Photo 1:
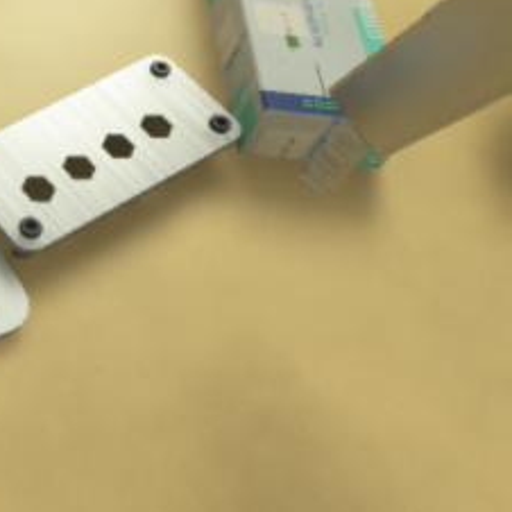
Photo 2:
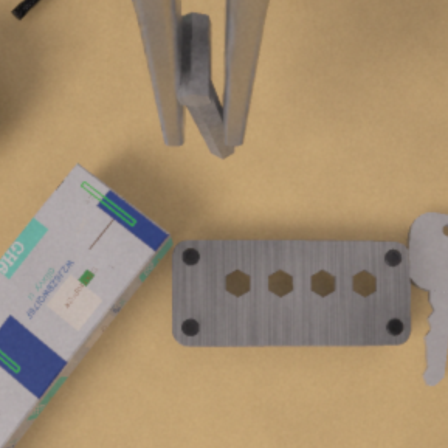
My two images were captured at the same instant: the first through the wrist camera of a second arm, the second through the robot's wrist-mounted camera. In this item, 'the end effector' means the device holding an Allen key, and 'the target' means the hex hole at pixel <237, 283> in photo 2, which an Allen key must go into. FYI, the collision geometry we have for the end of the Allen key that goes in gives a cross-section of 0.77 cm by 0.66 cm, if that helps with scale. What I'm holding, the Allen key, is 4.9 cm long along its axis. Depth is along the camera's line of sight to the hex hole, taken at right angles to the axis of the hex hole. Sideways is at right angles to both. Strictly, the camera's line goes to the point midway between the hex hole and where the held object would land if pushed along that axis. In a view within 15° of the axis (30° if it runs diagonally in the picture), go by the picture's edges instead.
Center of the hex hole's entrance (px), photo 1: (156, 126)
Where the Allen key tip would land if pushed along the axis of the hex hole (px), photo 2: (222, 165)
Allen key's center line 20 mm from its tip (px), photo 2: (212, 123)
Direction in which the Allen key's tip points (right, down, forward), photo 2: [0.15, 0.08, 0.99]
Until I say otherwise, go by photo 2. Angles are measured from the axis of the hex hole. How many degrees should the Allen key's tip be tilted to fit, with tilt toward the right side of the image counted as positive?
-9°
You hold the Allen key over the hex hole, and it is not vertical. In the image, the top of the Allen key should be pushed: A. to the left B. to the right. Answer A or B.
B
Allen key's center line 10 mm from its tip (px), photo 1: (341, 152)
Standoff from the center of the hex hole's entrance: 17.4 mm
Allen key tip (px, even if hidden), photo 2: (223, 147)
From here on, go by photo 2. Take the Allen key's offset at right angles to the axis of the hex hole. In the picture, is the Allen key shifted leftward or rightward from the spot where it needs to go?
It's shifted leftward.
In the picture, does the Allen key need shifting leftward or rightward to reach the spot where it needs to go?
It needs shifting rightward.
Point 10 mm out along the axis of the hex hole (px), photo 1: (169, 100)
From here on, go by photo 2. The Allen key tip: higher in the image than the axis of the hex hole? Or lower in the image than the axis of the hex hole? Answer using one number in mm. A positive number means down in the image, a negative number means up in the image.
-35.9
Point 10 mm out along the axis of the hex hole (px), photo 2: (239, 278)
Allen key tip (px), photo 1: (315, 182)
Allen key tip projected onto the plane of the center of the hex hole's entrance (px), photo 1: (280, 225)
